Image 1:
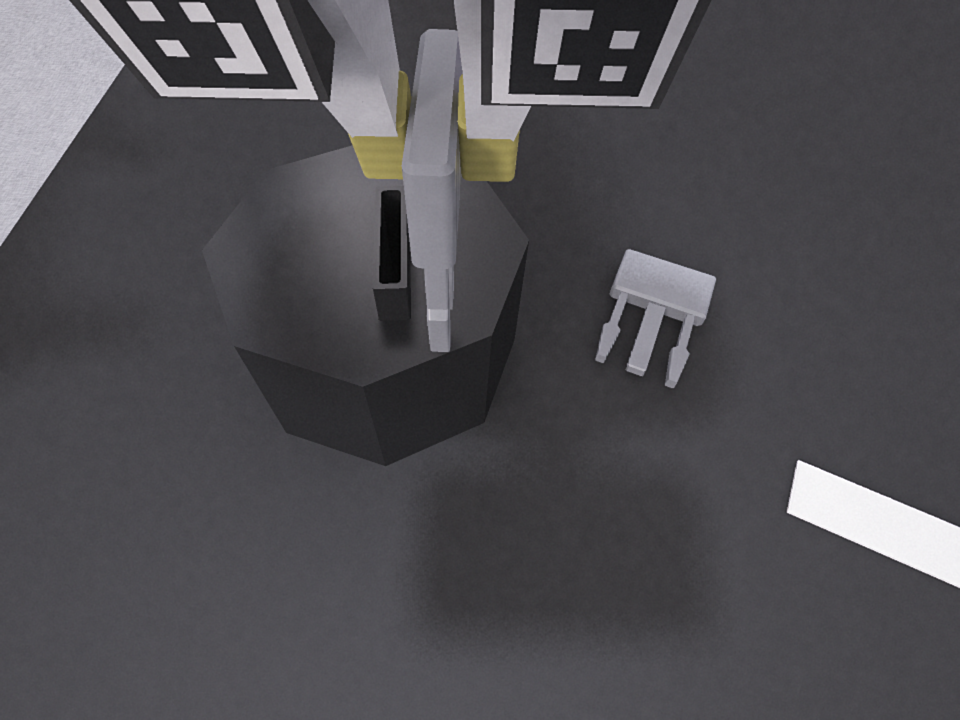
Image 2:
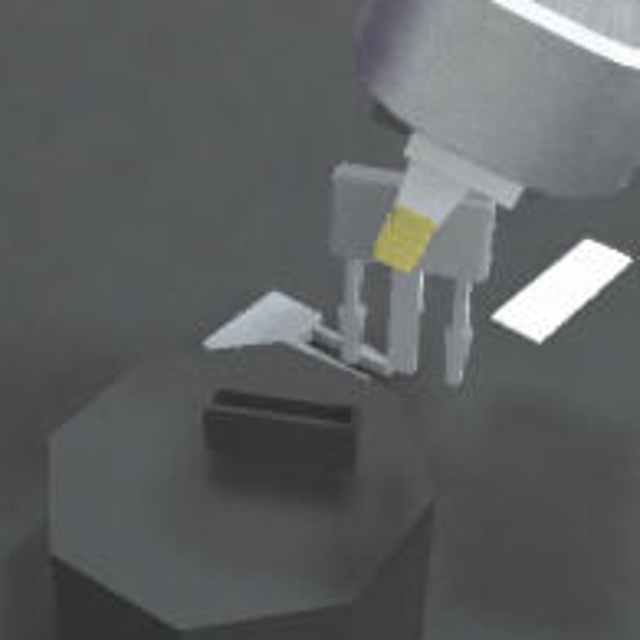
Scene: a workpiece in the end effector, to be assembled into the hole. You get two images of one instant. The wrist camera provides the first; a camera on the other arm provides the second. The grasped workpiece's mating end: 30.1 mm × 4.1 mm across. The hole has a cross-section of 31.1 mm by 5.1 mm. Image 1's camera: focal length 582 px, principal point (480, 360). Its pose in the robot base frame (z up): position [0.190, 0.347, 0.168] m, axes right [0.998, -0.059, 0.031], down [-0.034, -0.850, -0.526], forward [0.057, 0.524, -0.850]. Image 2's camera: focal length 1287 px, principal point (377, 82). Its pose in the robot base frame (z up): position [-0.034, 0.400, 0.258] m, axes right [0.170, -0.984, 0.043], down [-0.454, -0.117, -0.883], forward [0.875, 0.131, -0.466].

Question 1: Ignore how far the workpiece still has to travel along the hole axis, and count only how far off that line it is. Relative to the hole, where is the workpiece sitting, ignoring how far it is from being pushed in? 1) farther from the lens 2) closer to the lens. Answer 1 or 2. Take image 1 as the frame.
2

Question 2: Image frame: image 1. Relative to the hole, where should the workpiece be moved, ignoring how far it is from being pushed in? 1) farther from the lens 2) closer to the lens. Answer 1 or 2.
1

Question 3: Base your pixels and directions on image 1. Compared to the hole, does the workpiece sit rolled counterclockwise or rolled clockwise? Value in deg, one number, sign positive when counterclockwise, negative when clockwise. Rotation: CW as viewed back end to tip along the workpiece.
-6

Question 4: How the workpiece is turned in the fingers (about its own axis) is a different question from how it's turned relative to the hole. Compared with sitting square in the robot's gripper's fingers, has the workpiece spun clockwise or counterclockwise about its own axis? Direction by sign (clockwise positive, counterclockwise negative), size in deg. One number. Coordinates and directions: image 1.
0
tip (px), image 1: (443, 299)
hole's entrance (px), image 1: (390, 234)
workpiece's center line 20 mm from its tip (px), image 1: (441, 234)
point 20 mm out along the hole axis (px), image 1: (381, 168)
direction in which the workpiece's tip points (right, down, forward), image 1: [-0.03, 0.53, 0.85]
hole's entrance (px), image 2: (282, 406)
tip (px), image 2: (401, 367)
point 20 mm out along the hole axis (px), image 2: (283, 334)
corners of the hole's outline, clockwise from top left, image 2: (217, 388), (354, 408), (350, 424), (211, 403)
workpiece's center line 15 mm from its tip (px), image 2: (405, 314)
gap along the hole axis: 5.0 mm
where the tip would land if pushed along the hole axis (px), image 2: (400, 384)
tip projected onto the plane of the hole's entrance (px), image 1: (444, 313)
